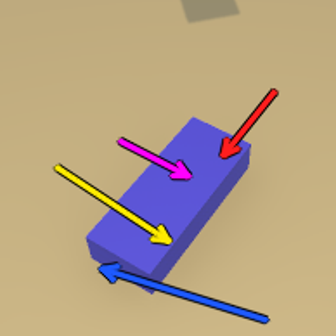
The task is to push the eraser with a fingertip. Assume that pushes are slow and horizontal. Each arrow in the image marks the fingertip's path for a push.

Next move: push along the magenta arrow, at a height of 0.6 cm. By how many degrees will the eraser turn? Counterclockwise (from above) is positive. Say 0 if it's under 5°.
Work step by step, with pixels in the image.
The push goes from [120, 141] to [188, 175].
In the image, it goes mostly right.
The center of mass is at [174, 199].
The push's line passes above the center of mass.
Pushing right, above the center of mass, turns it clockwise.
Answer: -23
